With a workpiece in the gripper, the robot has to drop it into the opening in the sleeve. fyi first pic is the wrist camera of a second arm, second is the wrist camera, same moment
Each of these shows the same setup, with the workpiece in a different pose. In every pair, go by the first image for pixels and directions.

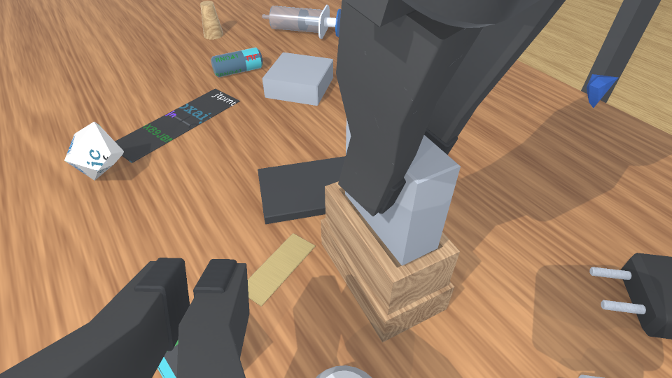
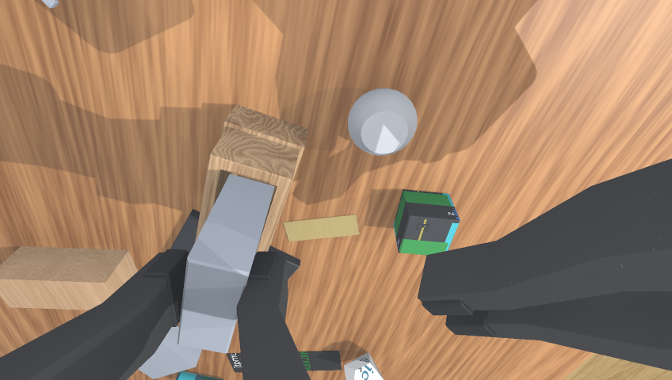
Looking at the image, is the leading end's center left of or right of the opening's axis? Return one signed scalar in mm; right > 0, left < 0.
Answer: 0.7
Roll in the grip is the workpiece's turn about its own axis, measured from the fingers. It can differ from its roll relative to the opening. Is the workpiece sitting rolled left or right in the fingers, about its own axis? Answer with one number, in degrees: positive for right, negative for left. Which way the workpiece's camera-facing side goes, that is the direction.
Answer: -18
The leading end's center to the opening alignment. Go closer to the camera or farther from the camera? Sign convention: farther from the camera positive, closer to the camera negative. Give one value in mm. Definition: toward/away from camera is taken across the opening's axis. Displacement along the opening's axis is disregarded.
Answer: 4.5
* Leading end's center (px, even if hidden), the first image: (388, 220)
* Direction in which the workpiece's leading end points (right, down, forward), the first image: [0.00, 0.71, 0.70]

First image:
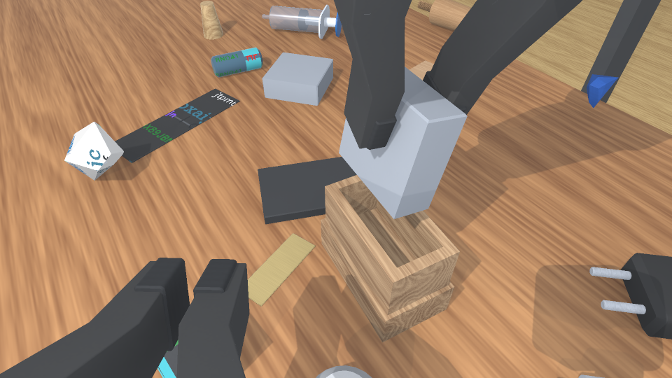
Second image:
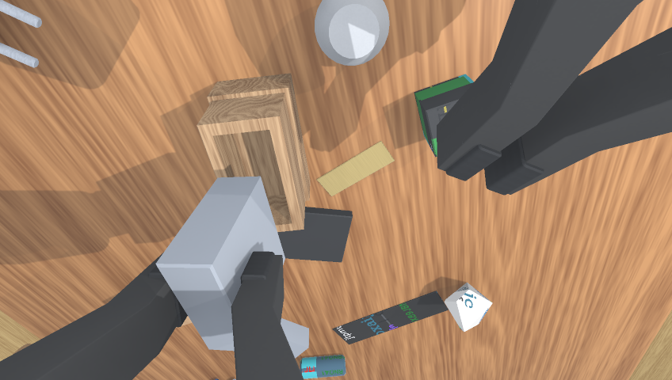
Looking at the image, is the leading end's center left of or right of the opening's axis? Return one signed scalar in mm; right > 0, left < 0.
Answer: -4.8
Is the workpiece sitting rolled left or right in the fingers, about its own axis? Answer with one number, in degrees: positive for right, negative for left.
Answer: 8
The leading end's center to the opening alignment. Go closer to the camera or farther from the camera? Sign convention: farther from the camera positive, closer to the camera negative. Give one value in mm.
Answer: -8.0
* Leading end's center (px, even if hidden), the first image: (380, 180)
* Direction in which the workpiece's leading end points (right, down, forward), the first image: [-0.16, 0.75, 0.65]

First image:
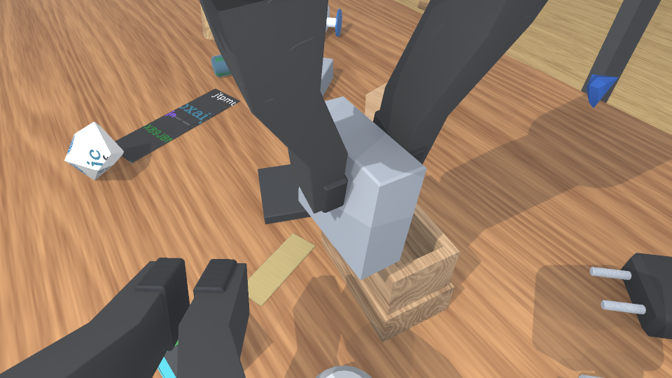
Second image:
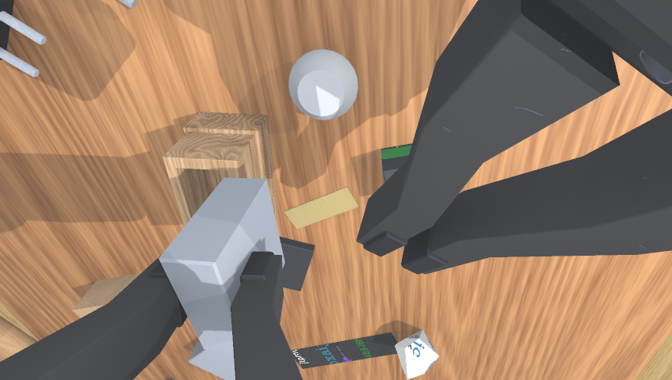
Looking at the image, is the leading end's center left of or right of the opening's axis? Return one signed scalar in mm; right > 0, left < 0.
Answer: -17.0
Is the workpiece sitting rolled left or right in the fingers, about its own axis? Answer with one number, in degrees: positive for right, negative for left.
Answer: 5
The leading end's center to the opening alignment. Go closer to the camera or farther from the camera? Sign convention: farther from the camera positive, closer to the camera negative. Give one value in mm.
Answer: 20.7
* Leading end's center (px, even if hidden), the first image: (345, 230)
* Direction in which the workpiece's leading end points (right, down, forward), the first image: [-0.08, 0.73, 0.67]

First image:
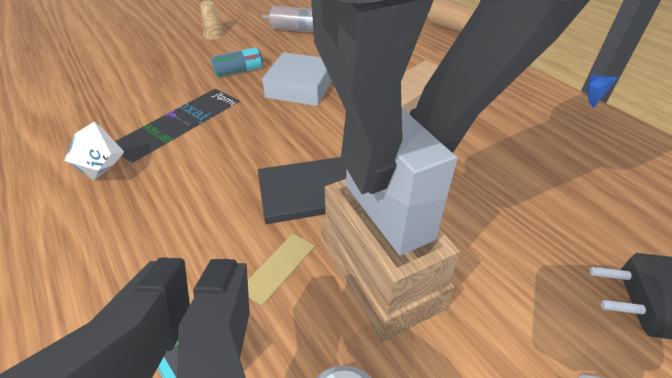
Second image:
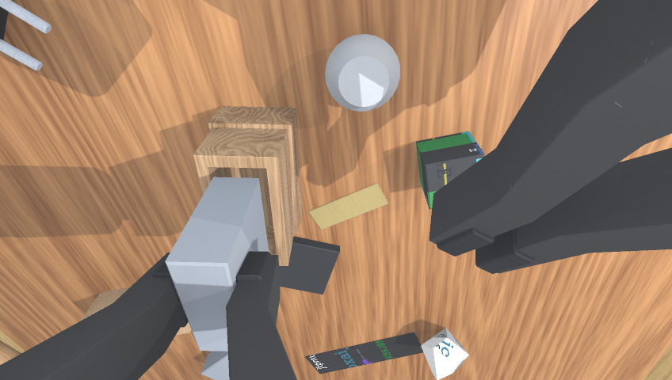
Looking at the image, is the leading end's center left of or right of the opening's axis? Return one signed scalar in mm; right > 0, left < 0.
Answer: 0.0
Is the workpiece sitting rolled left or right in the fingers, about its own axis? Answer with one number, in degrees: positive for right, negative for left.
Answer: 0
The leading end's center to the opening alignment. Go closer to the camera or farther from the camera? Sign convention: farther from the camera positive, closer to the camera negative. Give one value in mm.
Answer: 0.0
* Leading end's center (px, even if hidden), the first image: (387, 212)
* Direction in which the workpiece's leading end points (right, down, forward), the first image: [0.00, 0.71, 0.70]
